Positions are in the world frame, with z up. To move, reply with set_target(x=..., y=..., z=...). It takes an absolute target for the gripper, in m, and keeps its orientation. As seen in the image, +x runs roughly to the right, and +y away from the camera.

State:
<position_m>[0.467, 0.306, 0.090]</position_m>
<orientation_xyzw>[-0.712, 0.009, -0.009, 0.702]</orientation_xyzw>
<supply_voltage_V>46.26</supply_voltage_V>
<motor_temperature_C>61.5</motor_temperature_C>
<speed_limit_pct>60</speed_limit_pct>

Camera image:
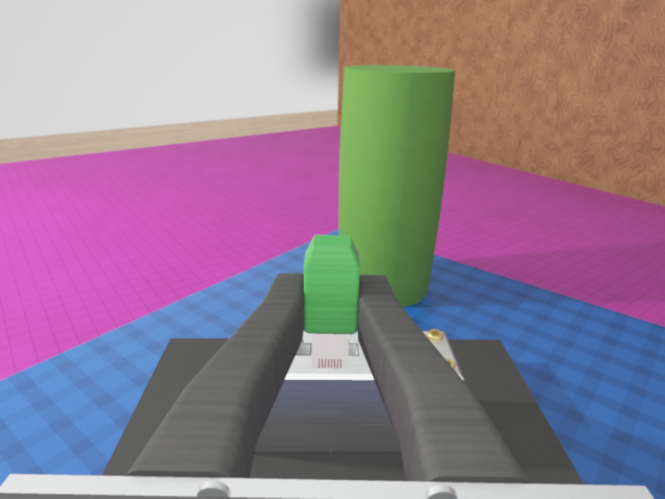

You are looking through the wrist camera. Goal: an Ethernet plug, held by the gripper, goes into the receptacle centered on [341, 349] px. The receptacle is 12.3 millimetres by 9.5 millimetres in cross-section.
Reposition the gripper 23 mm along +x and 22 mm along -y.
set_target(x=0.490, y=0.284, z=0.090)
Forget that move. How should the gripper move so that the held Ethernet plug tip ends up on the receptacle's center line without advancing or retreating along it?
set_target(x=0.472, y=0.333, z=0.090)
